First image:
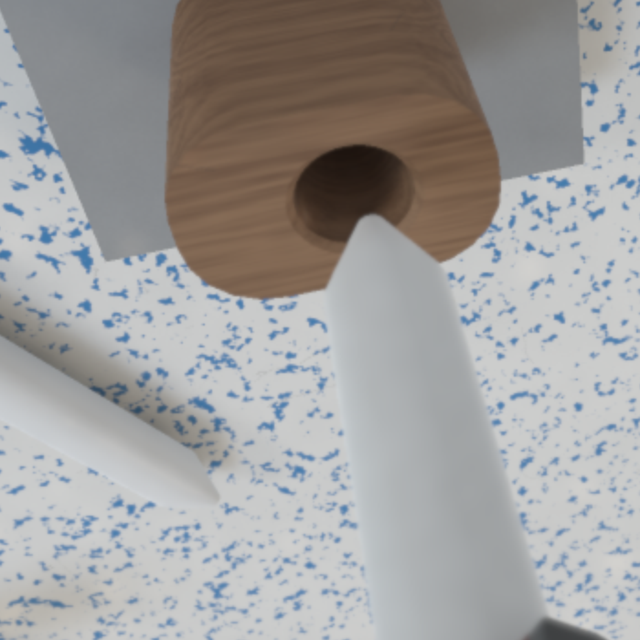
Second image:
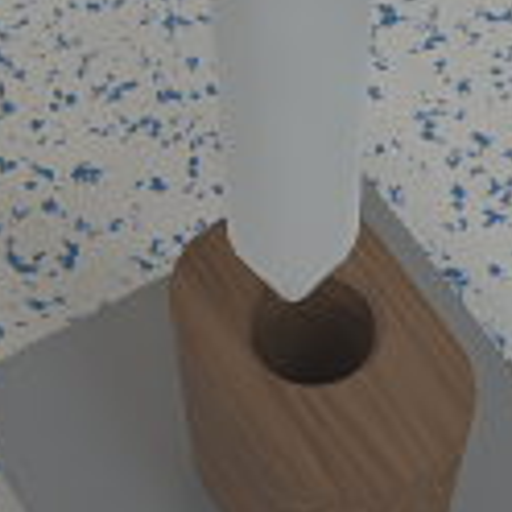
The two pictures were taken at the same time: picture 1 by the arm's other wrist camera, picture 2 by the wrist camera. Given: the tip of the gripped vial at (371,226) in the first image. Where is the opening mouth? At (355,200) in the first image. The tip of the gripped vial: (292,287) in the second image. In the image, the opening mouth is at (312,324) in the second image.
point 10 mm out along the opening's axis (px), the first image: (364,247)
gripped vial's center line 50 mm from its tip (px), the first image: (448,567)
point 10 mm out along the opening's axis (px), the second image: (313,283)
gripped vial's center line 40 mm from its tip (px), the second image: (291,64)
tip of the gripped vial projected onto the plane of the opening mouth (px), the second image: (293,324)
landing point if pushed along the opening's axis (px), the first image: (363,185)
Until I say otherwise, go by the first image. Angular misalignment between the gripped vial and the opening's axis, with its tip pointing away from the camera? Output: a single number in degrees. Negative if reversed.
-0.4
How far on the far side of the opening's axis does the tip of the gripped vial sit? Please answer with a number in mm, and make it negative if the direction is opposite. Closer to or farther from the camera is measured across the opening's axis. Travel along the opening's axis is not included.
-2.1
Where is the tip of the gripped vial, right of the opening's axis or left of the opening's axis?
right
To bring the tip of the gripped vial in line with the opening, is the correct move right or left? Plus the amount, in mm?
left, 1.3 mm
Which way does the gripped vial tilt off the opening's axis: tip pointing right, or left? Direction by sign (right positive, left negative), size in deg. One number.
-0.8
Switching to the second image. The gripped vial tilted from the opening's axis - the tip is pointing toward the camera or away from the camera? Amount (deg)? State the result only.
toward, 0.9 degrees
